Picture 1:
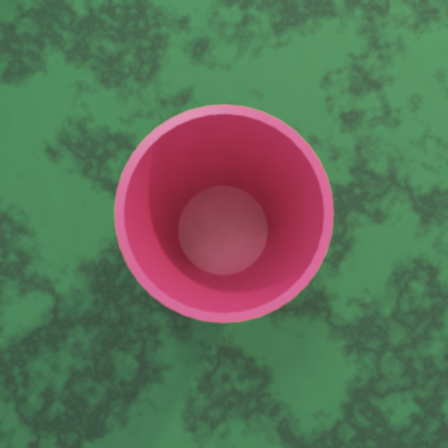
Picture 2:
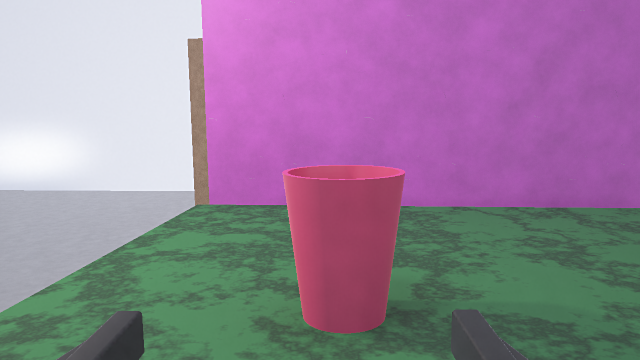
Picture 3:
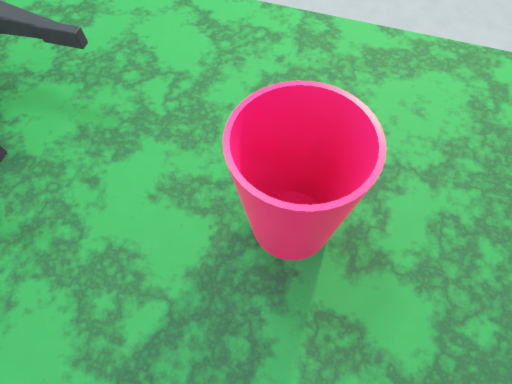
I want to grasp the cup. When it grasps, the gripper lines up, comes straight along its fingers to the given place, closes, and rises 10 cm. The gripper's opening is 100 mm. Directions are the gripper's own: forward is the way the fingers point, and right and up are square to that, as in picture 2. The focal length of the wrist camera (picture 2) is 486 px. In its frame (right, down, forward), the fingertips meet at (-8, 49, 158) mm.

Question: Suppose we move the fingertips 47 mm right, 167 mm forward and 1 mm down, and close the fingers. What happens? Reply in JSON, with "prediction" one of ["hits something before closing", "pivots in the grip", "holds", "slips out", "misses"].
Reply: {"prediction": "hits something before closing"}

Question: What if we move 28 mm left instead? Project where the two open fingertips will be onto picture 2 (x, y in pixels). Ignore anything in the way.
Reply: (58, 332) and (363, 331)
